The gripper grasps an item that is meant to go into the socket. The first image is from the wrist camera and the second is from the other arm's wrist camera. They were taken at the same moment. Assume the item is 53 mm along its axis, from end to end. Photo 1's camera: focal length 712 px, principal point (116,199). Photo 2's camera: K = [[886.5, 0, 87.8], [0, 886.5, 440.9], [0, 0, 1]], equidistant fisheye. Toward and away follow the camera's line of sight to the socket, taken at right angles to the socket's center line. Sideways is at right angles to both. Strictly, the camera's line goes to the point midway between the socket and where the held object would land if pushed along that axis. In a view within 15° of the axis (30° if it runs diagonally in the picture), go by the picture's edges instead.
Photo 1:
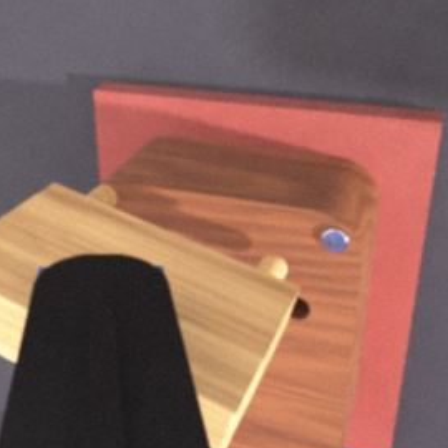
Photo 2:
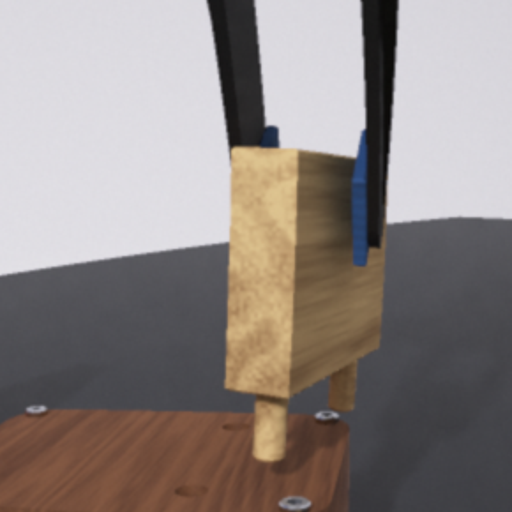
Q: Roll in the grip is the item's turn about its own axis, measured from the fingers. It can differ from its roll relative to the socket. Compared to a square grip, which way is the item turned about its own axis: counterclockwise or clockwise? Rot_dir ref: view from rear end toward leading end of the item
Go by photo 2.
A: clockwise
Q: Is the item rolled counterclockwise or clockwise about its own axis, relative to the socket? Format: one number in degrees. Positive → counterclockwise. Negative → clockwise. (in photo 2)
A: -14
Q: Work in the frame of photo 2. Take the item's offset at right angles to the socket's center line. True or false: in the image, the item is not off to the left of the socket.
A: True
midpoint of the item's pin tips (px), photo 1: (187,229)
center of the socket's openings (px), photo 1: (209,290)
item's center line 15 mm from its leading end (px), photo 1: (160,258)
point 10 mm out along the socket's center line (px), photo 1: (194,314)
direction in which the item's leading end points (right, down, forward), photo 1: [0.45, -0.36, 0.82]
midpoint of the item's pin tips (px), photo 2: (308,431)
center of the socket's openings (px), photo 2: (216,455)
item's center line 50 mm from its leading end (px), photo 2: (320,170)
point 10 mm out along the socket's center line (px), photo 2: (214,406)
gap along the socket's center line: 4.4 mm
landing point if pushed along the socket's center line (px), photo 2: (308,452)
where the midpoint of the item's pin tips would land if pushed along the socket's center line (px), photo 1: (194,220)
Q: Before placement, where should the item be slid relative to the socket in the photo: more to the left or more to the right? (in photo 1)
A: It should be slid more to the right.
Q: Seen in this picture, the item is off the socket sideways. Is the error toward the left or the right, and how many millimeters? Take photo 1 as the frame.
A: Toward the left, 11.6 mm
